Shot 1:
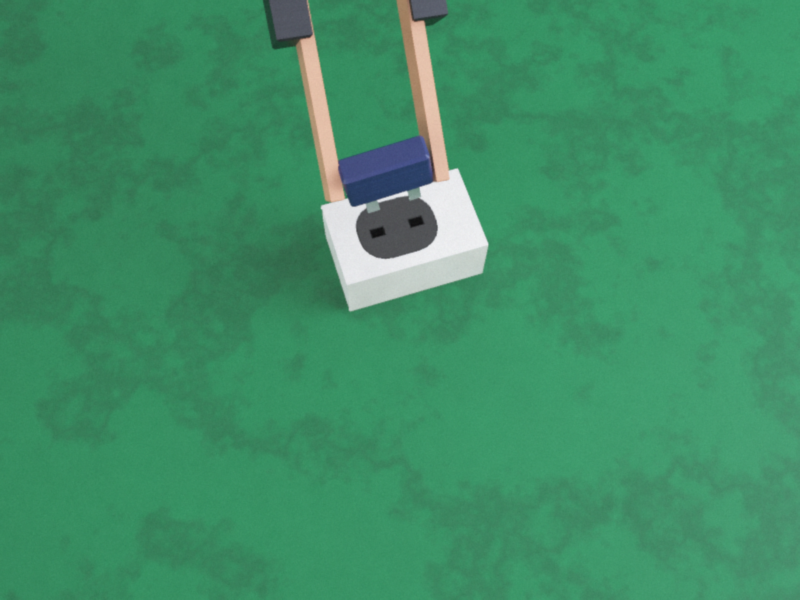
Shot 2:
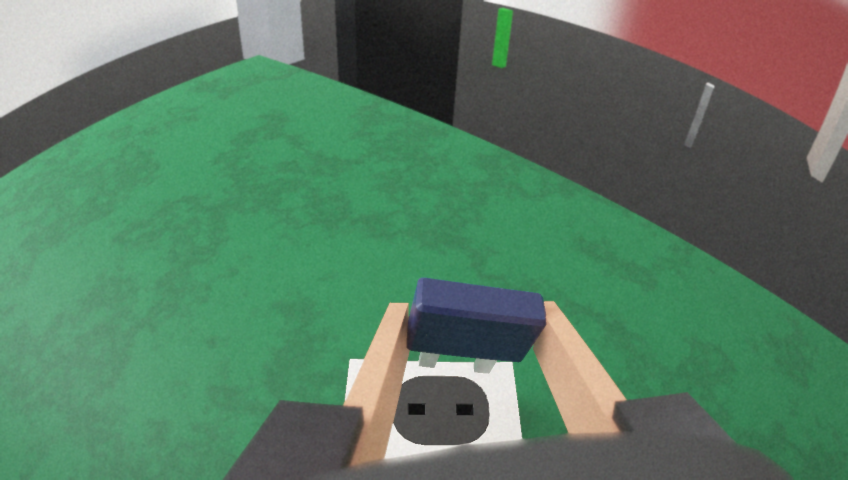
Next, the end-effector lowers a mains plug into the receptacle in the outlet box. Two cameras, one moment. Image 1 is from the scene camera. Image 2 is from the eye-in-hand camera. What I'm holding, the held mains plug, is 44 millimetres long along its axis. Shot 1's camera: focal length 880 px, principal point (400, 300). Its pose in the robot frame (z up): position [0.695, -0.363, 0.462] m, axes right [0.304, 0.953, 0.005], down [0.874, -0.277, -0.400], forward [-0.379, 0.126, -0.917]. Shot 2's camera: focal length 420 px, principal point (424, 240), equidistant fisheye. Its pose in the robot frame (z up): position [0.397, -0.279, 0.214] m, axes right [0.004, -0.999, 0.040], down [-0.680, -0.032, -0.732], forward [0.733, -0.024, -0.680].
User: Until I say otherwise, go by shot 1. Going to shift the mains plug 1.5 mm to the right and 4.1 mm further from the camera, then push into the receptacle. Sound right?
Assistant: No. Swing the mains plug's rear end 7 degrees to the right, pivoting on its bottom. Roll it 2 degrees anticlockwise, as seen from its rear end. Then make that move, and slide it straight in.

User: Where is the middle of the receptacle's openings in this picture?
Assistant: (396, 226)

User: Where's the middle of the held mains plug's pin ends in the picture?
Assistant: (394, 202)

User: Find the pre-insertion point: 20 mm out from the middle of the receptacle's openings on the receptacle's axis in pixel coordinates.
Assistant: (396, 208)

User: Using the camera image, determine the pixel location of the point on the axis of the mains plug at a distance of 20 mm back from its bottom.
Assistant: (388, 182)

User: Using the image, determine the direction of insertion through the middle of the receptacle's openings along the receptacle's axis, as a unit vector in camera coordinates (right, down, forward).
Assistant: [0.00, 0.40, 0.92]

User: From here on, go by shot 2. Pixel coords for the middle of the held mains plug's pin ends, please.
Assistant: (454, 366)

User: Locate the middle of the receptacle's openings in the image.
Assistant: (441, 409)

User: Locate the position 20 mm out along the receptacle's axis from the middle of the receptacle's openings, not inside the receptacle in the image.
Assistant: (444, 390)

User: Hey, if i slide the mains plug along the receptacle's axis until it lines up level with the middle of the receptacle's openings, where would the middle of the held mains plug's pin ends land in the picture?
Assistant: (446, 402)

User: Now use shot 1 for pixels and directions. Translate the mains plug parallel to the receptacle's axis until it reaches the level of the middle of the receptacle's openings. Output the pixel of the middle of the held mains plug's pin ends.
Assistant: (394, 233)
